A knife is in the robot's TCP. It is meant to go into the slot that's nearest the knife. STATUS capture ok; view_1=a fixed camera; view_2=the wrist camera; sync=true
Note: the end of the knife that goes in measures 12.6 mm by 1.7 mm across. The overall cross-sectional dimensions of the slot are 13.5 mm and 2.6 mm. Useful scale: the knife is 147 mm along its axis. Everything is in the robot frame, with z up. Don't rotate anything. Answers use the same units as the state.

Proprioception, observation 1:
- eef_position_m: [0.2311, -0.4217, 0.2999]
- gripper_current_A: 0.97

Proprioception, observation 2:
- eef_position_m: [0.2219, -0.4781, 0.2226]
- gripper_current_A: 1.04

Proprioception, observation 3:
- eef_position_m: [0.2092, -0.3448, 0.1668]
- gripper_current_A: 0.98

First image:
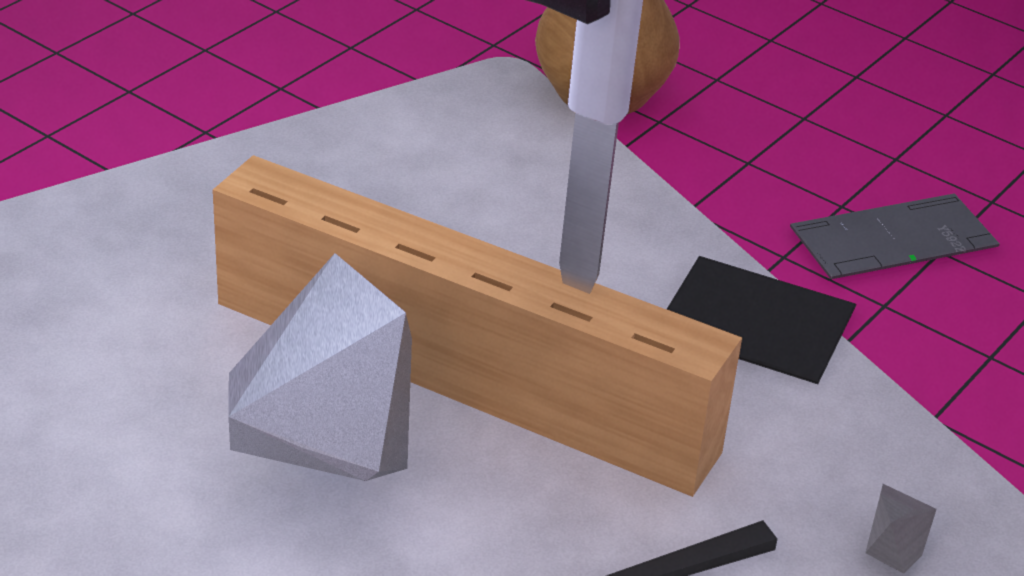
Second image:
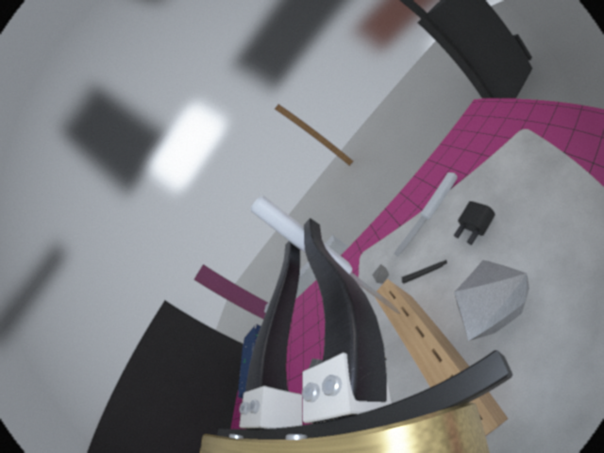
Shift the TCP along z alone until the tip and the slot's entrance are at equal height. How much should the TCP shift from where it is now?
[0.0000, 0.0000, -0.0075]
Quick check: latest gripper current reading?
0.98 A
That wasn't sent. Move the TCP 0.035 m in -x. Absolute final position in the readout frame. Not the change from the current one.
[0.1742, -0.3448, 0.1668]
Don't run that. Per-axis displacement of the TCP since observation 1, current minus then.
[-0.0219, 0.0769, -0.1331]
